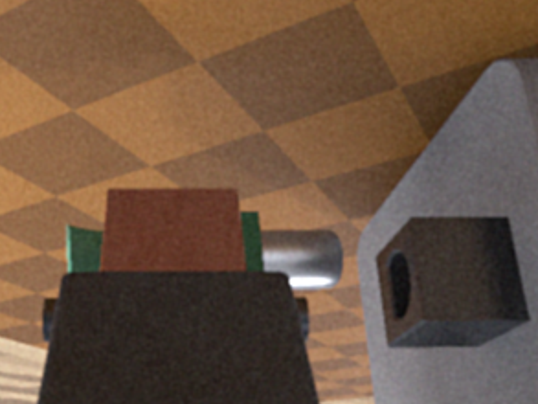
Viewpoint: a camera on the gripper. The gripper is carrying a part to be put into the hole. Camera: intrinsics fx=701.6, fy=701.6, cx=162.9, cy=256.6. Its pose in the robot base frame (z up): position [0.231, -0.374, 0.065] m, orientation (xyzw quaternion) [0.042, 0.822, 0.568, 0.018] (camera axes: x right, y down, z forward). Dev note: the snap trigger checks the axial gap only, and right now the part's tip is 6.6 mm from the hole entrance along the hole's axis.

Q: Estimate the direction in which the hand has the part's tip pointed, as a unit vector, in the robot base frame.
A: [-0.96, 0.28, -0.07]

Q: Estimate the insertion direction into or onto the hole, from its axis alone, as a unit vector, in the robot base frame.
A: [-0.99, 0.12, 0.00]
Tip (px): (330, 258)
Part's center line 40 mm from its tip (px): (78, 263)

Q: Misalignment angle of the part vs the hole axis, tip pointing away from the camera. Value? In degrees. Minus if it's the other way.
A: +10

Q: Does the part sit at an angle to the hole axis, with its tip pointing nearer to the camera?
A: No

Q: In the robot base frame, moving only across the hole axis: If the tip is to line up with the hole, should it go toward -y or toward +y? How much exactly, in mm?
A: -y, 8.8 mm

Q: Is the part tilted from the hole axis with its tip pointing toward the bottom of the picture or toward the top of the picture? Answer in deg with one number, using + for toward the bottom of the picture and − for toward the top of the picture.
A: -1

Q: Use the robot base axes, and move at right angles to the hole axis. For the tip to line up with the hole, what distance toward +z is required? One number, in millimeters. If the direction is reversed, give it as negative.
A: +7.4
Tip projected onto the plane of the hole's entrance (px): (371, 258)

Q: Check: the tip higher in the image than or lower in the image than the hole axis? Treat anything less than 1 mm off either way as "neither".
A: Higher

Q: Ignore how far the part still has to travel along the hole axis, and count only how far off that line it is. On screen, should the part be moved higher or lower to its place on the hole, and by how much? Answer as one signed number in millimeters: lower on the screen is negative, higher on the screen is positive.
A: -4.0 mm
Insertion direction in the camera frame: [1.00, -0.01, 0.04]

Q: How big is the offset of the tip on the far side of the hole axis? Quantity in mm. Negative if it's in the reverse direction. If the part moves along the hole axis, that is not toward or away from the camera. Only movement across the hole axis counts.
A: +10.8

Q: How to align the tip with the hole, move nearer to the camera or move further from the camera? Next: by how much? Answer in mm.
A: Nearer, 10.8 mm
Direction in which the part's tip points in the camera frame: [0.98, -0.02, 0.21]
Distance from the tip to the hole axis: 11.6 mm
